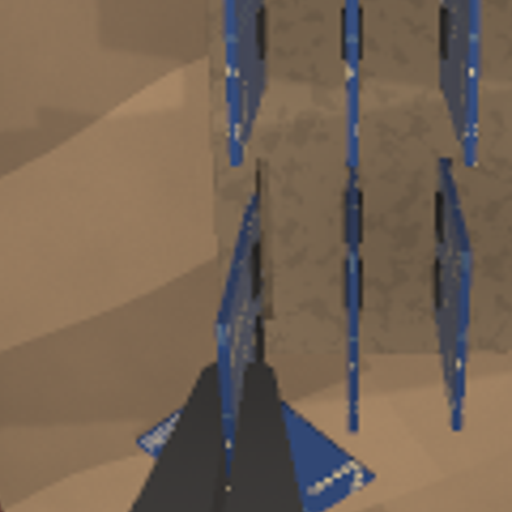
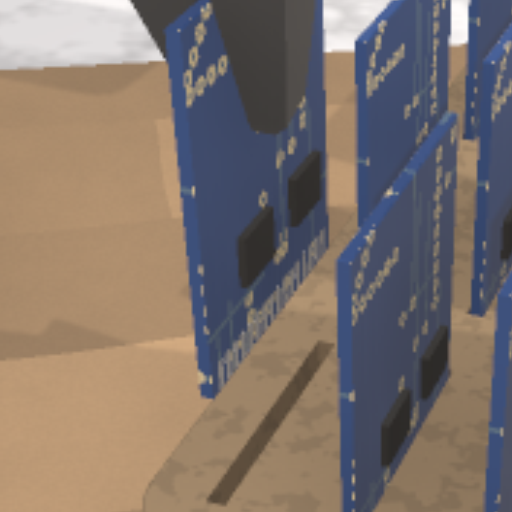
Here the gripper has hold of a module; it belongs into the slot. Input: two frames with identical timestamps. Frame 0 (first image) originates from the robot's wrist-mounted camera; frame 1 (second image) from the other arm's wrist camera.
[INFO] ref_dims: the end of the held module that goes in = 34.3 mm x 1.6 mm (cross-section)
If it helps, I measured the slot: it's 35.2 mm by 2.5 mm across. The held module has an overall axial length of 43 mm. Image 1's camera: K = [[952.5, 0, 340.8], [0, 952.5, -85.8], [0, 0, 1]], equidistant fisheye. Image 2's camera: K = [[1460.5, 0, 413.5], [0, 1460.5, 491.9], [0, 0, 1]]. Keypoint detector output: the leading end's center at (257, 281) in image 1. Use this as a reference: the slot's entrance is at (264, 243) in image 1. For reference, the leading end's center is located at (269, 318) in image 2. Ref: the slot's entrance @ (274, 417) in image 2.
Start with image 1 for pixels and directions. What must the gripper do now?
It's lined up and straight, so guide it straight in.
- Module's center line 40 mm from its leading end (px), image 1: (231, 414)
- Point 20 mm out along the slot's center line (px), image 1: (254, 294)
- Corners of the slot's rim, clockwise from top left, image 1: (255, 158), (268, 159), (274, 320), (261, 320)
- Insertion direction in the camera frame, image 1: [0.01, -0.12, 0.99]
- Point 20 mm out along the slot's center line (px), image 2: (266, 285)
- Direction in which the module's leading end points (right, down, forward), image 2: [-0.02, 0.75, 0.66]
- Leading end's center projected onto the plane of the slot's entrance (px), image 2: (275, 417)
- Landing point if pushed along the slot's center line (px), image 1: (264, 242)
